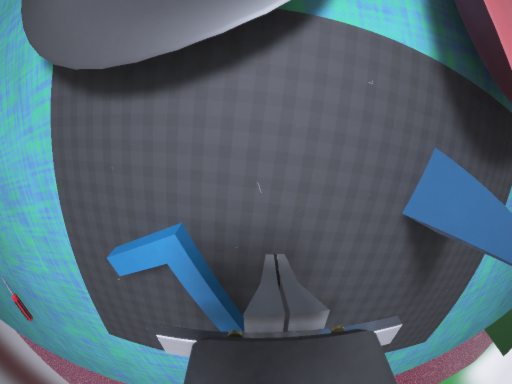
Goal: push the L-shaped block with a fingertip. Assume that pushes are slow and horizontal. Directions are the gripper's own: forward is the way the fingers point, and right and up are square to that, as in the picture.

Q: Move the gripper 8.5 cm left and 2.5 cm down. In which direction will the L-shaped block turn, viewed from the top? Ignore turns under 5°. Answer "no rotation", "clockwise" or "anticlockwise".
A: anticlockwise

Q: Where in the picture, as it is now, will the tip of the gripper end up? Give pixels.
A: (147, 281)

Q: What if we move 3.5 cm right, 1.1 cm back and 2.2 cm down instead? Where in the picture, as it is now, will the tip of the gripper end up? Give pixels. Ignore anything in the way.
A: (332, 293)
